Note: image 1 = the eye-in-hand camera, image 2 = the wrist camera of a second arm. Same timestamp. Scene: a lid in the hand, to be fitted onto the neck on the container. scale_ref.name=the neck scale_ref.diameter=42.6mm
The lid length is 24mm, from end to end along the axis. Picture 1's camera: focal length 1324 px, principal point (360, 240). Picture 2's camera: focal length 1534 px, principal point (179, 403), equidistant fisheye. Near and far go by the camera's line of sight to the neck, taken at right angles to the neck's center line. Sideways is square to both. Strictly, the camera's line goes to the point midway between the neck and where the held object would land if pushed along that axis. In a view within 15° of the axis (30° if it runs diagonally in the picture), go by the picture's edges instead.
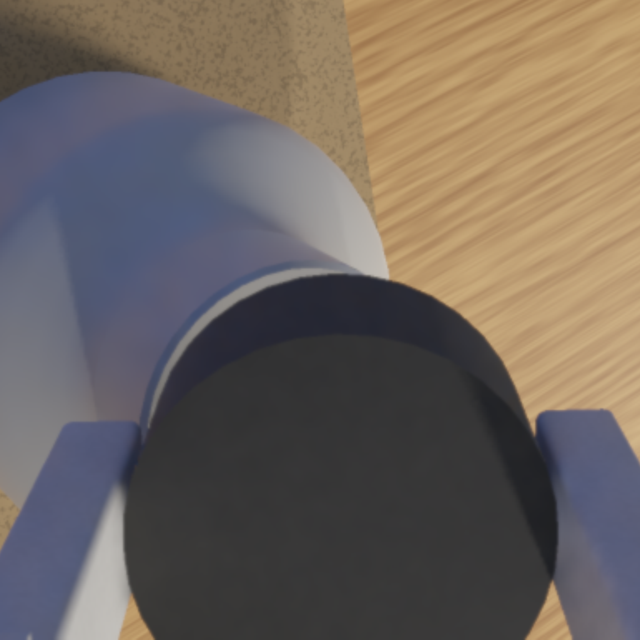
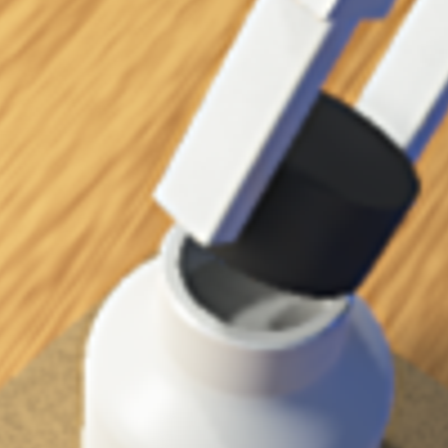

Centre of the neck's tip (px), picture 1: (293, 417)
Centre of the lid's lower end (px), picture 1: (339, 453)
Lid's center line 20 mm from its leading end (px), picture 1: (341, 527)
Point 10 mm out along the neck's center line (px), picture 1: (328, 444)
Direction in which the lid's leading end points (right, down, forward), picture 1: [-0.02, -0.25, 0.97]
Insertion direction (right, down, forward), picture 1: [-0.49, -0.23, 0.84]
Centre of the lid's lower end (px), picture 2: (266, 226)
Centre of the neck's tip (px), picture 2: (259, 266)
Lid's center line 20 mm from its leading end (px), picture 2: (310, 149)
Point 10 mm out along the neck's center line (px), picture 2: (264, 236)
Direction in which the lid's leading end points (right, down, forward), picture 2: [-0.42, 0.71, 0.56]
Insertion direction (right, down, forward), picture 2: [-0.07, 0.55, 0.83]
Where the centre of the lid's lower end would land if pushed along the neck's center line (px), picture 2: (259, 265)
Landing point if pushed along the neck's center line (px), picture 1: (292, 417)

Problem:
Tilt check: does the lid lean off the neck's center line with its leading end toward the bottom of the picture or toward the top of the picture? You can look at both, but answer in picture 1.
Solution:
Up

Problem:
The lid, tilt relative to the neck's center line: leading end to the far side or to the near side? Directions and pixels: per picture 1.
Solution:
Far side

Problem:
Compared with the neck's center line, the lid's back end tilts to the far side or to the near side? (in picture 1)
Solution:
Near side

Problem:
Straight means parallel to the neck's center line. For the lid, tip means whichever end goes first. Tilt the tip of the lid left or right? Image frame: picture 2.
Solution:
Right

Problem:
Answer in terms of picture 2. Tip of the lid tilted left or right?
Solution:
Left
